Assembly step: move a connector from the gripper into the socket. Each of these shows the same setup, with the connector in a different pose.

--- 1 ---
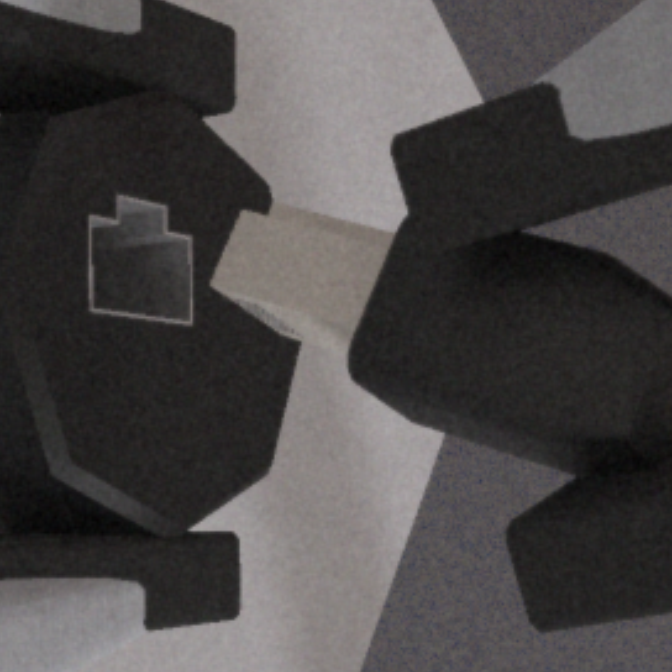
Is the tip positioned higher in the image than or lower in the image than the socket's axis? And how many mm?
1.1 mm lower
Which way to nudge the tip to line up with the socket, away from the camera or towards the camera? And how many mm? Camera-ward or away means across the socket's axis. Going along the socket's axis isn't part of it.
1.1 mm towards
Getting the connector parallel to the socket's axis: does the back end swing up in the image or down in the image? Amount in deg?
17° up
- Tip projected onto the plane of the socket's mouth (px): (152, 284)

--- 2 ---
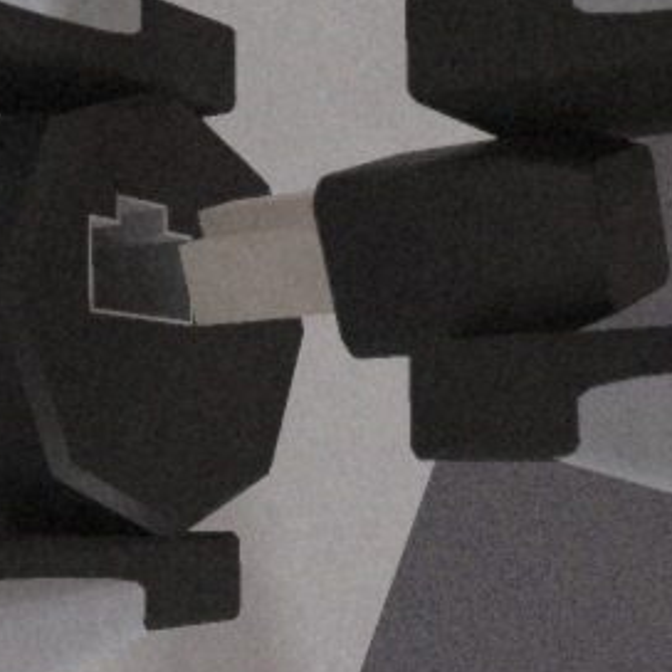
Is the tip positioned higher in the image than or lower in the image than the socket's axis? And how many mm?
0.6 mm lower
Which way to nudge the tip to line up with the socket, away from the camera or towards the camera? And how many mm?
2.4 mm towards
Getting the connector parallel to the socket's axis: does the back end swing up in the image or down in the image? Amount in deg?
1° down
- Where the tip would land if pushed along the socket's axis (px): (161, 277)

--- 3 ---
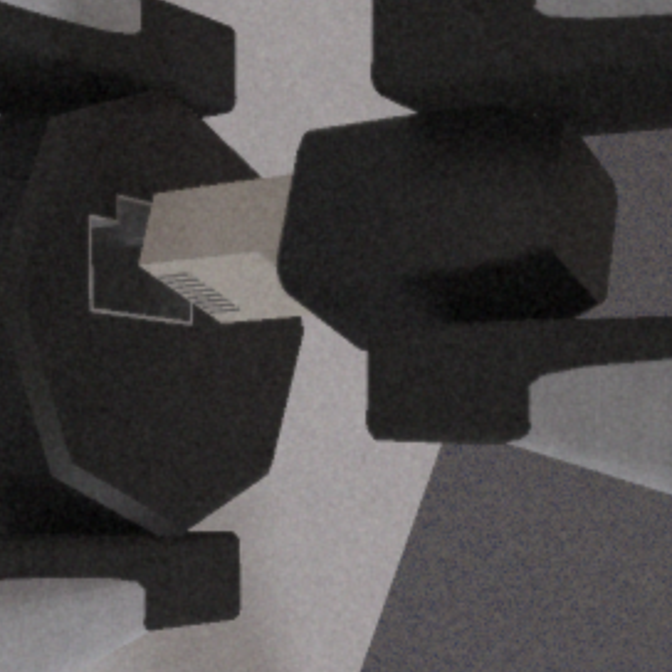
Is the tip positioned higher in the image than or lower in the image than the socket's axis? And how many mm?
0.6 mm higher
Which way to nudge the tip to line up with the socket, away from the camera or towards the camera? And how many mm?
2.8 mm towards
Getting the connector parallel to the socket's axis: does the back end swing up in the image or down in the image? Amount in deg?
0°
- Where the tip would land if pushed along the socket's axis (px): (162, 262)

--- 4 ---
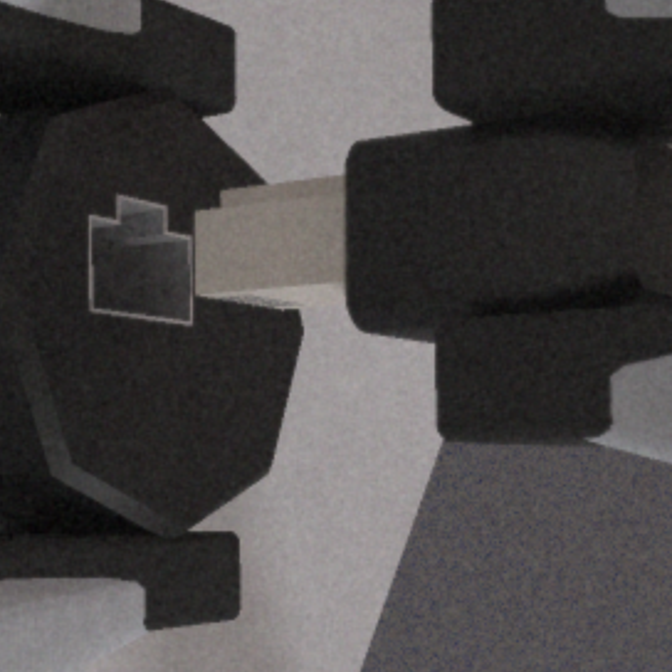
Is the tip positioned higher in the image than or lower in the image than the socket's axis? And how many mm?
0.0 mm
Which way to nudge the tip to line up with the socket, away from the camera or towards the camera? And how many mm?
0.0 mm
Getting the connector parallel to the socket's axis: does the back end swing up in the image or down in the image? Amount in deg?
0°
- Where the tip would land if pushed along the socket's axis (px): (142, 272)

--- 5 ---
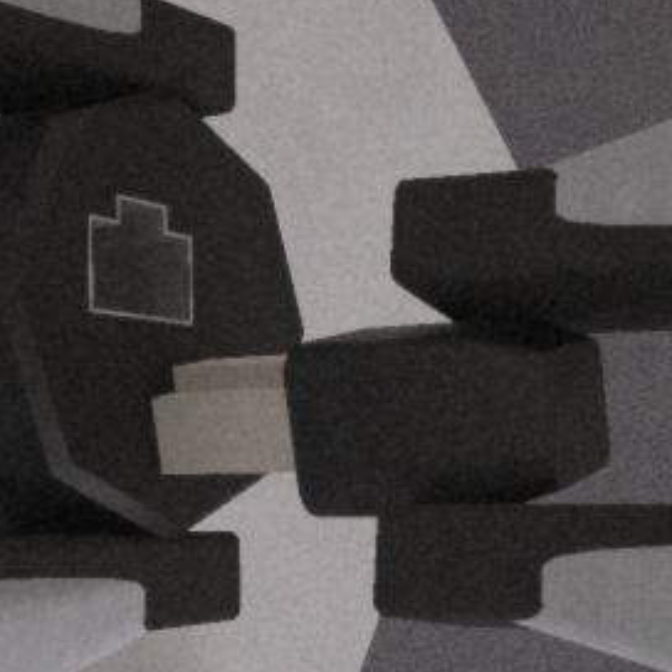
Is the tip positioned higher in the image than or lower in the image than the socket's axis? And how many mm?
13.6 mm lower
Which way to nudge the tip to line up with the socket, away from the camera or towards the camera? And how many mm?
5.4 mm towards
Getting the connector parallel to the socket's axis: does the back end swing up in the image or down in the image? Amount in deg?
0°
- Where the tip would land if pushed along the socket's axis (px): (195, 424)

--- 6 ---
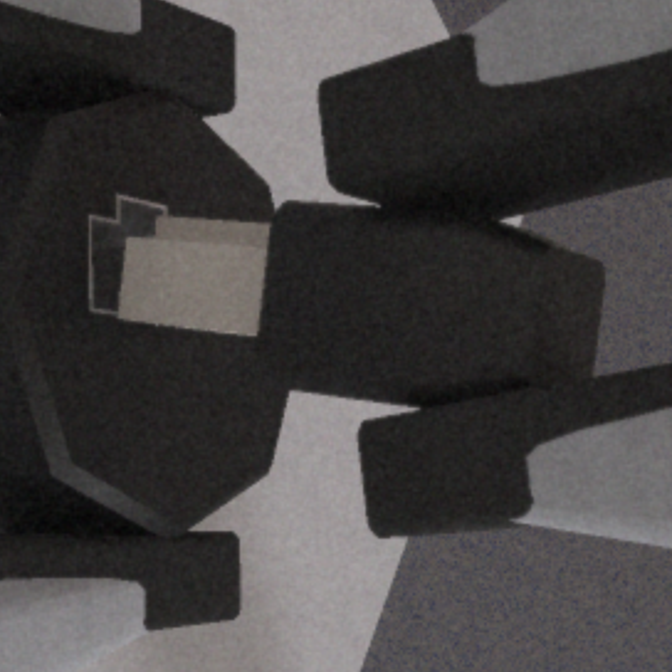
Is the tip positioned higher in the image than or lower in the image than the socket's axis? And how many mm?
1.3 mm lower
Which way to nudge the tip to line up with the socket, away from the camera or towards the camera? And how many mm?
0.9 mm away
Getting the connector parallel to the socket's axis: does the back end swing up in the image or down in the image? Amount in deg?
9° up
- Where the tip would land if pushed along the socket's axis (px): (137, 288)

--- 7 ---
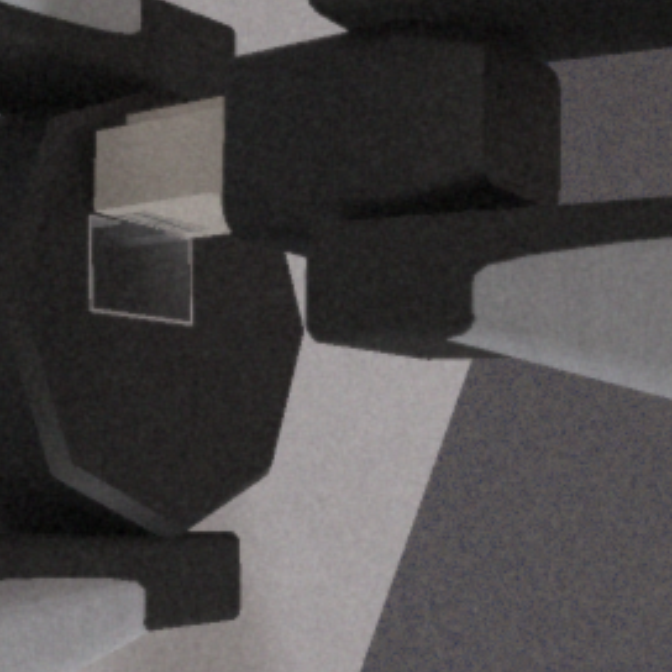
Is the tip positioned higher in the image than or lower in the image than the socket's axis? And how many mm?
7.1 mm higher
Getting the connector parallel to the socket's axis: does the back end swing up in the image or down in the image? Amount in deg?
1° down
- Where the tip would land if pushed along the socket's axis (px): (138, 187)

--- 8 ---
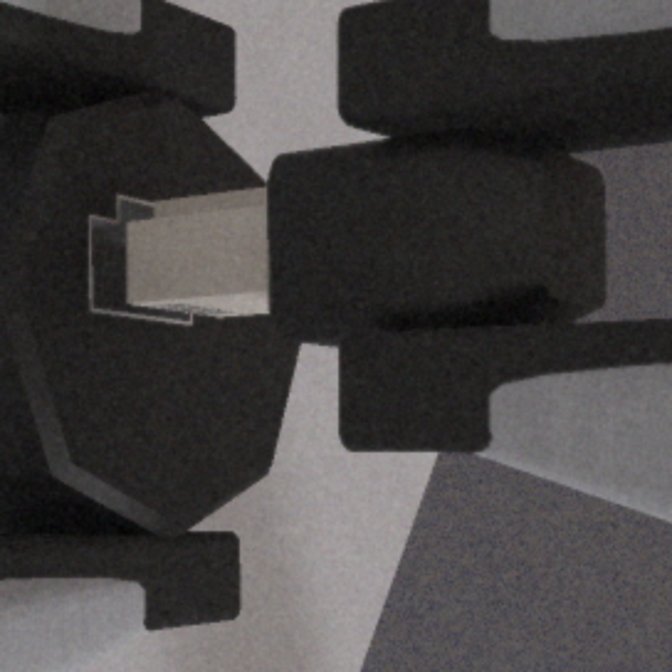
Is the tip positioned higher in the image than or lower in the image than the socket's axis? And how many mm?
0.2 mm lower
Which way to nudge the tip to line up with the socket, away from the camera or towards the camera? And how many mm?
0.2 mm away
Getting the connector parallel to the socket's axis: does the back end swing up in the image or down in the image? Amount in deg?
0°
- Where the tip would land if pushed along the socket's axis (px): (141, 275)
